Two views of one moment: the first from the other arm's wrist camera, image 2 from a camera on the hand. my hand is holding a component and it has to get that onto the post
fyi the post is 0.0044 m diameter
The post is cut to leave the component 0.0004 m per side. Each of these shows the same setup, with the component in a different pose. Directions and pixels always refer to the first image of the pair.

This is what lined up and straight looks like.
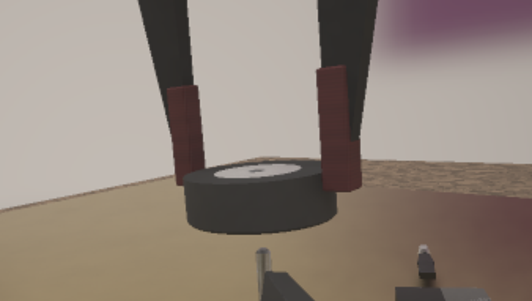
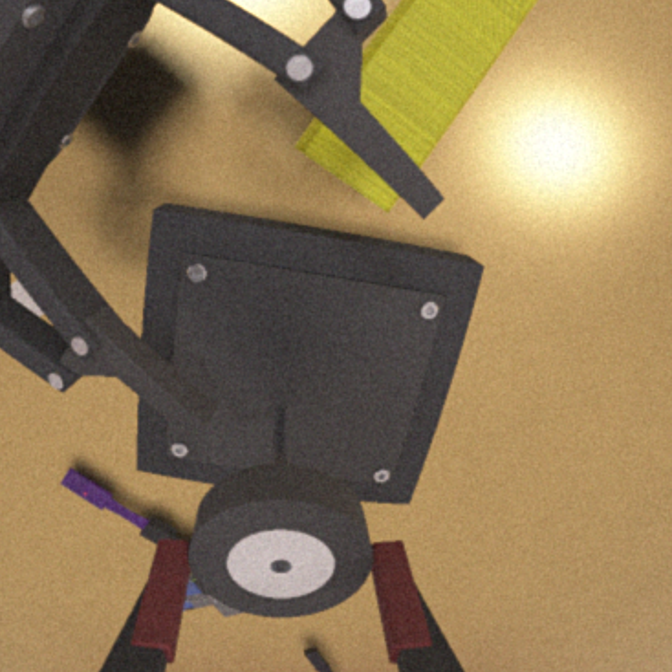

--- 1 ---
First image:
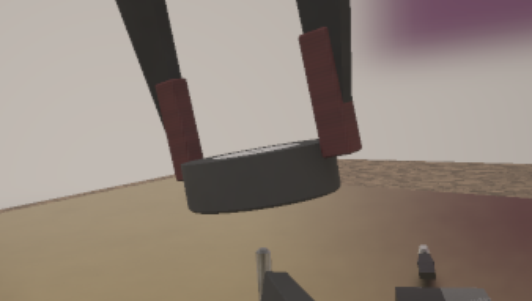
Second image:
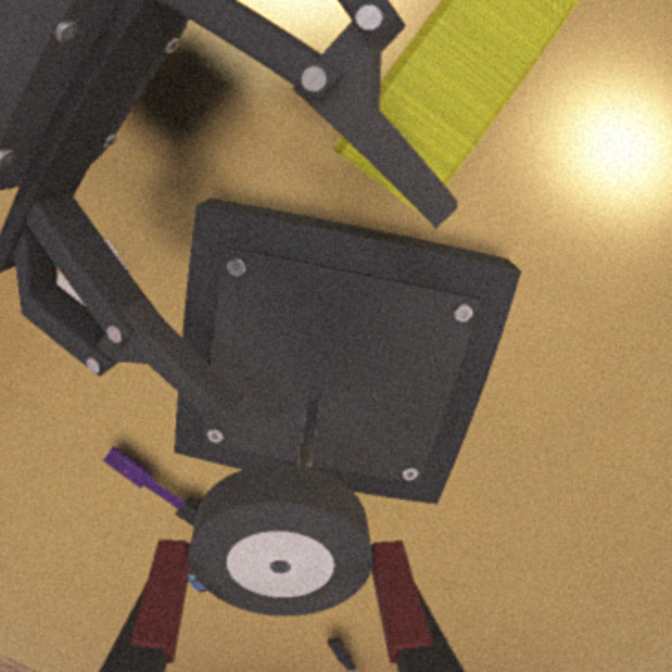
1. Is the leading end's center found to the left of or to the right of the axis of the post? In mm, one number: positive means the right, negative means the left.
+1
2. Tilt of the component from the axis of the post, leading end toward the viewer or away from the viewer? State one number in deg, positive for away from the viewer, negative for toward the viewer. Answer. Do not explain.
-4

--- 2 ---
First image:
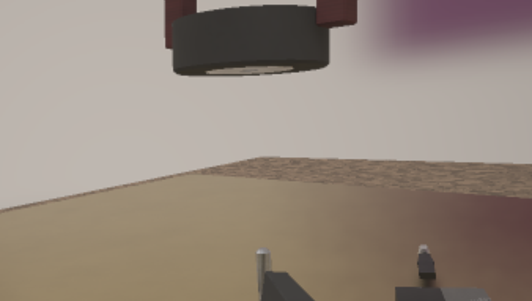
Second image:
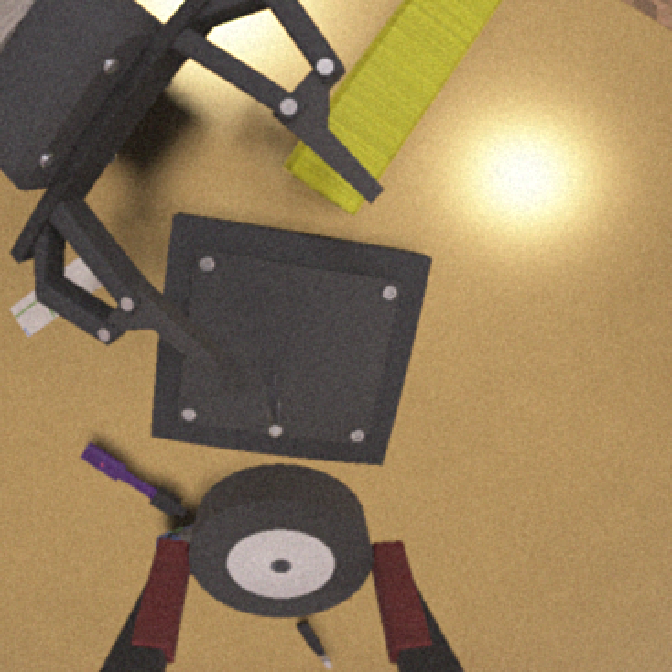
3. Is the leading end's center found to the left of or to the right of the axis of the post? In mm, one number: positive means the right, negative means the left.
0
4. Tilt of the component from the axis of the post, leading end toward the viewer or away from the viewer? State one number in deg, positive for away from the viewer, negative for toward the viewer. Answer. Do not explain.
-3
